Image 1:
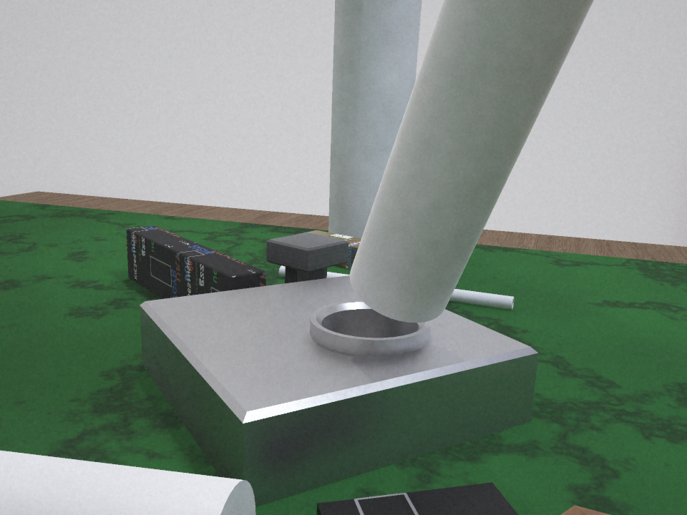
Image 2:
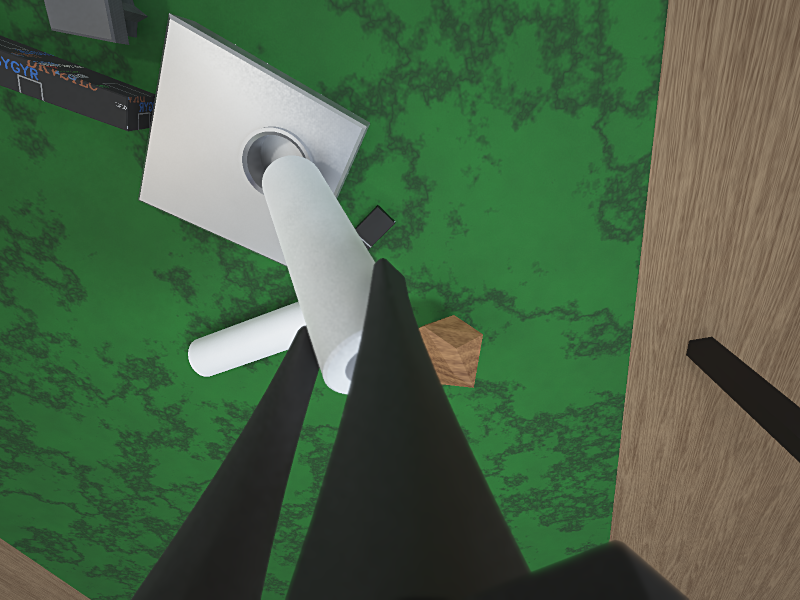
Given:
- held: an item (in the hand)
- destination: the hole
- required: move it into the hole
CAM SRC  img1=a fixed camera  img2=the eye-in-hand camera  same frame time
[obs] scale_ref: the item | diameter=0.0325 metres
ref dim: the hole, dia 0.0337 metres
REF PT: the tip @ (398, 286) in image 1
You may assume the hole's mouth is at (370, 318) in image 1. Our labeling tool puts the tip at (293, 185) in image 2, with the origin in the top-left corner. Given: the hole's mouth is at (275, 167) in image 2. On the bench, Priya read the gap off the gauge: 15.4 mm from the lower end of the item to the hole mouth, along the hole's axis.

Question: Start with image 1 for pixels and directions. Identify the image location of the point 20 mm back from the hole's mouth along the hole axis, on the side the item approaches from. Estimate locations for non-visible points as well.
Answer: (372, 262)

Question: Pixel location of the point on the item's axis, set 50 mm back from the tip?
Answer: (454, 151)

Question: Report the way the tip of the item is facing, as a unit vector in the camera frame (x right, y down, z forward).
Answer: [-0.25, 0.77, 0.59]

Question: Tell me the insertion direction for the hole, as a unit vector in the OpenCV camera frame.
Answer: [-0.03, 0.97, 0.23]

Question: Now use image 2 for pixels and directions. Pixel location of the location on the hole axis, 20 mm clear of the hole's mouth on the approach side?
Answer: (263, 174)

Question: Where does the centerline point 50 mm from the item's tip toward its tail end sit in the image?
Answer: (315, 232)

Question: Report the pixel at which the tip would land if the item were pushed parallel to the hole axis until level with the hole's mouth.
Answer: (300, 179)

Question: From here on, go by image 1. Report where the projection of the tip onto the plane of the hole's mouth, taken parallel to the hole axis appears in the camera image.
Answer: (396, 331)

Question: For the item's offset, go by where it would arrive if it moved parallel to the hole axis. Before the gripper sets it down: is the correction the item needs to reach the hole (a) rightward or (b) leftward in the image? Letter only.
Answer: b

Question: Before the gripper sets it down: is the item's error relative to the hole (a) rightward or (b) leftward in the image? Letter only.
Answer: a

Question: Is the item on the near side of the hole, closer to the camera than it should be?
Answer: Yes

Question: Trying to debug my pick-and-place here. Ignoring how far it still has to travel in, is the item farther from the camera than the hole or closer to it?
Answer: Closer

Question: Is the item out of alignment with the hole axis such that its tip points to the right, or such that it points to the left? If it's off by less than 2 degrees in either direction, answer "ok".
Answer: Left

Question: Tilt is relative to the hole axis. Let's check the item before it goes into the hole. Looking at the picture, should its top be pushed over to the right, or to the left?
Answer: Left

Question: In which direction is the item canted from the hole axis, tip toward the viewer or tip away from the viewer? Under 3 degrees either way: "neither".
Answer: Away

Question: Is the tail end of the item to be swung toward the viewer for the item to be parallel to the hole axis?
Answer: No

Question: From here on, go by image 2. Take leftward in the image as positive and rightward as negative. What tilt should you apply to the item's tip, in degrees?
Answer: -24°
